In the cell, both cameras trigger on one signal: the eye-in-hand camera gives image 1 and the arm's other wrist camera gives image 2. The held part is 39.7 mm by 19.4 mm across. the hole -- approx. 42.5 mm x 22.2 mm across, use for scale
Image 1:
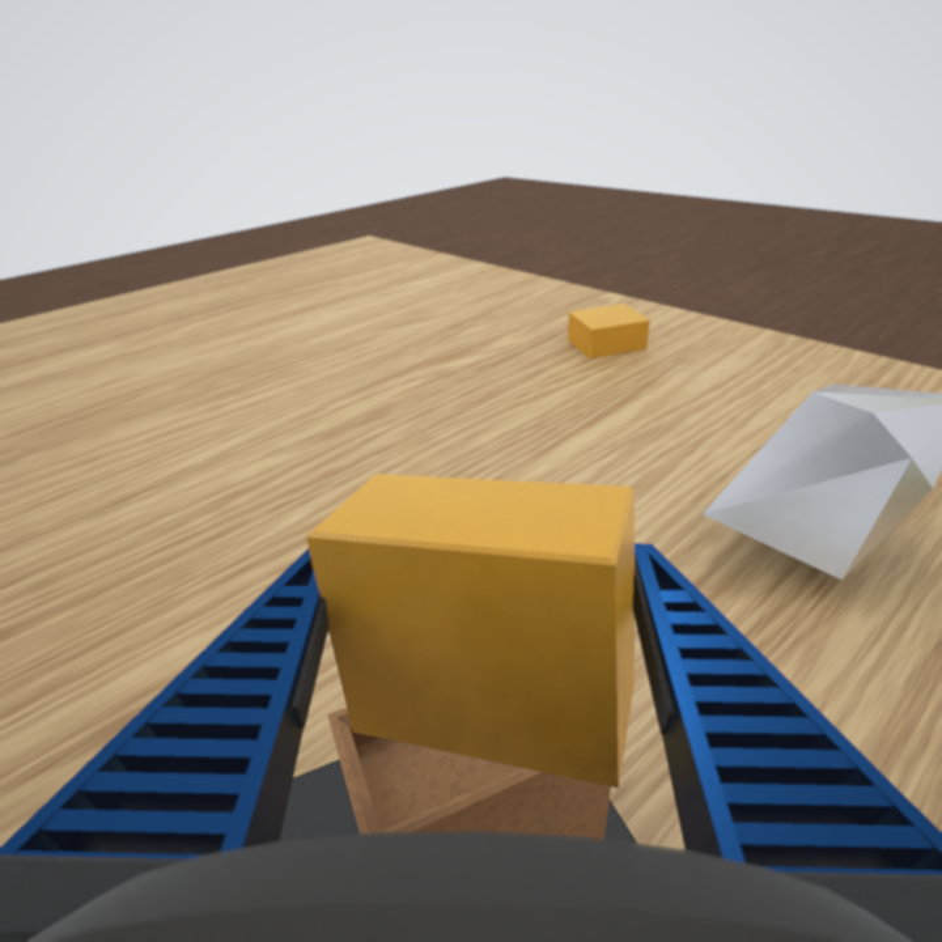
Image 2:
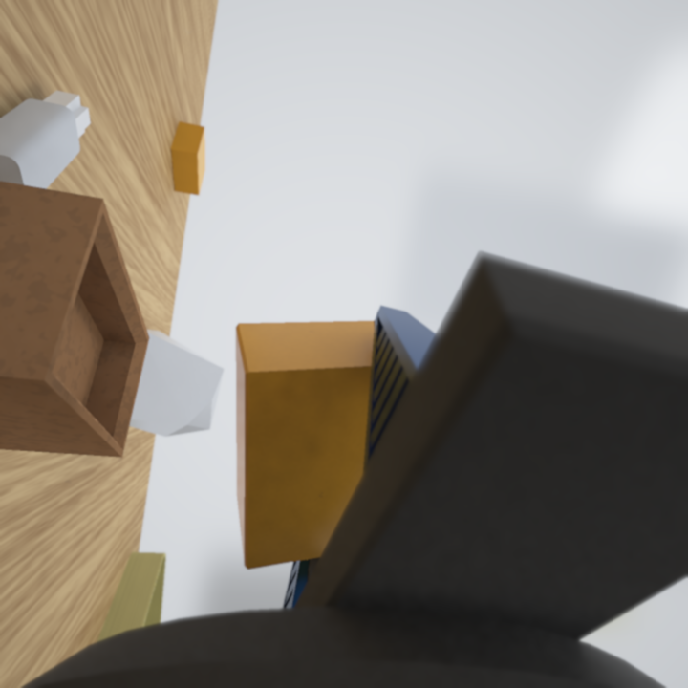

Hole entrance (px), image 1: (467,725)
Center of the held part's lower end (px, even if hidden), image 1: (495,710)
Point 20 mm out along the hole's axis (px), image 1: (461,656)
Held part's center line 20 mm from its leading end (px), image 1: (483,603)
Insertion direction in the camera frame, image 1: [0.05, 0.84, 0.55]
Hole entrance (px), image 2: (114,352)
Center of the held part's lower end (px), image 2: (239,445)
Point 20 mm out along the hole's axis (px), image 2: (225,364)
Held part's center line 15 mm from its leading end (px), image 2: (320,437)
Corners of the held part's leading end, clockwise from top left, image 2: (235,327), (244,373), (244,565), (236,494)
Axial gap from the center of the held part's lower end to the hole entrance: 24.5 mm
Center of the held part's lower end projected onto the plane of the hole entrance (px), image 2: (92,434)
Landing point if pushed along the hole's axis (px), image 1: (500,797)
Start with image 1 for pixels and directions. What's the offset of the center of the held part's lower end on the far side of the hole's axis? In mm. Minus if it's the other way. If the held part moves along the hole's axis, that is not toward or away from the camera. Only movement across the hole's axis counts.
-14.7
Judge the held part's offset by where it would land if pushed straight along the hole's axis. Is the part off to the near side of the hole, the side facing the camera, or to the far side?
near
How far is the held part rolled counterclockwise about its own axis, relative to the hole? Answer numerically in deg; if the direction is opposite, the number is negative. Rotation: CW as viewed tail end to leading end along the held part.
-42
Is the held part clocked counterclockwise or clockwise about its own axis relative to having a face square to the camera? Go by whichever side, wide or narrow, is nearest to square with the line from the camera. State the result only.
Clockwise
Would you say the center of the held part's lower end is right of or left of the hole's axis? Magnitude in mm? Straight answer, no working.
5.0 mm right
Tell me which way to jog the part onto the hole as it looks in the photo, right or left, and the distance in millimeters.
Left, 5.0 millimeters
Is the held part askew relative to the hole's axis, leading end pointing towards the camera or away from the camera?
Towards
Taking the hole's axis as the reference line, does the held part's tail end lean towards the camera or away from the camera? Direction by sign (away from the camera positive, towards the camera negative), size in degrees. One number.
10
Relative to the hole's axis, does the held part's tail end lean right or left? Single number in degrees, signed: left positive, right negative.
3
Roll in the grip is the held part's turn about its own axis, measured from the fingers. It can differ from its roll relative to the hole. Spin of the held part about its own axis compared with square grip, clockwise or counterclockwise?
Clockwise
